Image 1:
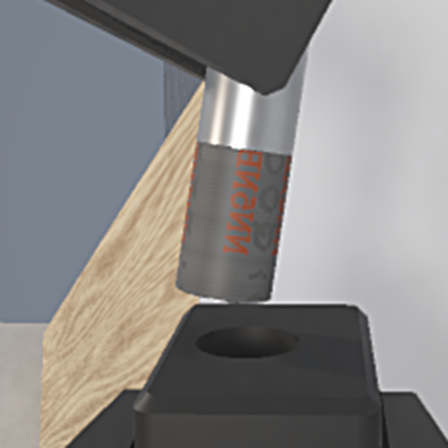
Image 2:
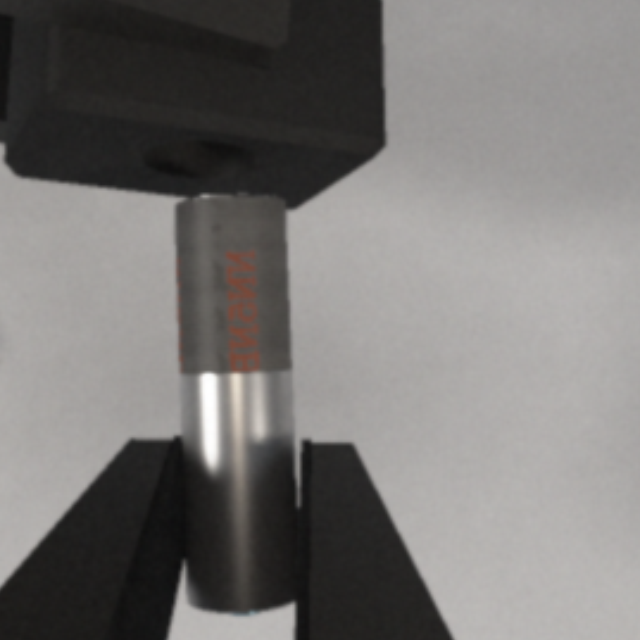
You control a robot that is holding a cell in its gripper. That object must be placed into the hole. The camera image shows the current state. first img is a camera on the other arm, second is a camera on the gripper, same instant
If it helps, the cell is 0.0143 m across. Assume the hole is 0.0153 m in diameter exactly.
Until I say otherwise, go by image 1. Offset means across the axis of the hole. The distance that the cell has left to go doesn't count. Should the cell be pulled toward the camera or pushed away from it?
pulled

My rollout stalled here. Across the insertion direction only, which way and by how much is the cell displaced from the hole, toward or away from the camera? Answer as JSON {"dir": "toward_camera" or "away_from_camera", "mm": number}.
{"dir": "away_from_camera", "mm": 3.1}

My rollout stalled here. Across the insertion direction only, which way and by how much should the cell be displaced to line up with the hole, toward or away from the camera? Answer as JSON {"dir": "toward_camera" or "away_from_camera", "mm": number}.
{"dir": "toward_camera", "mm": 3.1}

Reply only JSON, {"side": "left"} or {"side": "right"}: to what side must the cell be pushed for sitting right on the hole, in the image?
{"side": "right"}

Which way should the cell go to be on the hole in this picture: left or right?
right

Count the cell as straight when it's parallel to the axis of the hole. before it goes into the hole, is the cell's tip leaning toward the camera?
yes

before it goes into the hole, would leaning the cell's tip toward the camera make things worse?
yes

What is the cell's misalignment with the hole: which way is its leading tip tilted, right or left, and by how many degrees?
Left, 9 degrees
